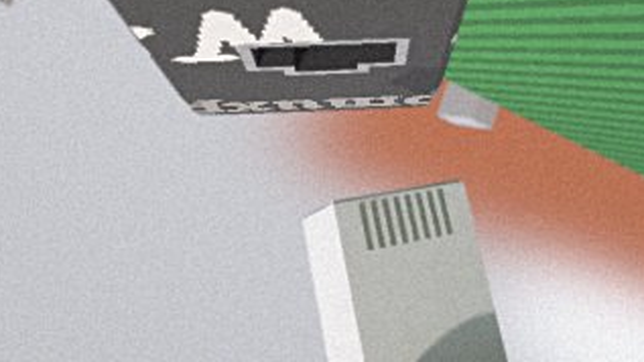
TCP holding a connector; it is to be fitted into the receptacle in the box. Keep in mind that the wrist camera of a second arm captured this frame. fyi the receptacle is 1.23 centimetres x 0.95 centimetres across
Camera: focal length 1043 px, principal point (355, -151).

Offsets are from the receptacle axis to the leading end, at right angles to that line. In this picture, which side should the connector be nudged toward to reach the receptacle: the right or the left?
It should be nudged toward the left.

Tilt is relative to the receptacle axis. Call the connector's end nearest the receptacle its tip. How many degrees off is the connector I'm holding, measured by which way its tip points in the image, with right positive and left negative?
-10°

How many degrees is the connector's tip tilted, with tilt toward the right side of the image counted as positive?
-10°
